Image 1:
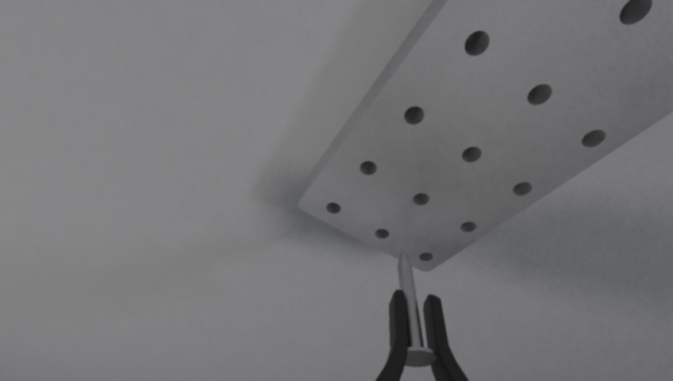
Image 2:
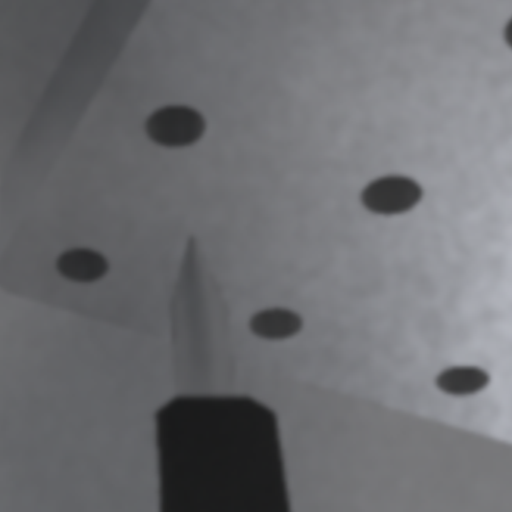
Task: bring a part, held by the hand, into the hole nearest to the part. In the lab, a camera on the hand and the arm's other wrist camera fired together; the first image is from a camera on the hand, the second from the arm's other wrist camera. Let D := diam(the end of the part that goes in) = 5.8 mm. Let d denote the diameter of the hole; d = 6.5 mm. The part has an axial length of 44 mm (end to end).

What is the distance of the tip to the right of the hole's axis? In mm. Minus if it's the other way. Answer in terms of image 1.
8.6

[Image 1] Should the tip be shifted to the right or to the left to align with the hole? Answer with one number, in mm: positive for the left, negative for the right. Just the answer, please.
8.6

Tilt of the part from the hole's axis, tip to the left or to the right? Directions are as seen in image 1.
left
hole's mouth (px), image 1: (381, 233)
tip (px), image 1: (402, 249)
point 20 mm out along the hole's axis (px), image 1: (382, 270)
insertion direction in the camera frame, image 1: [0.11, -0.63, 0.77]
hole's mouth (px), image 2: (175, 126)
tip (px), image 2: (192, 238)
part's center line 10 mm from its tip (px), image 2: (199, 317)
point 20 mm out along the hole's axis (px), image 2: (187, 271)
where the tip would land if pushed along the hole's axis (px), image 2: (187, 180)
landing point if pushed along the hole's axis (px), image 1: (401, 234)
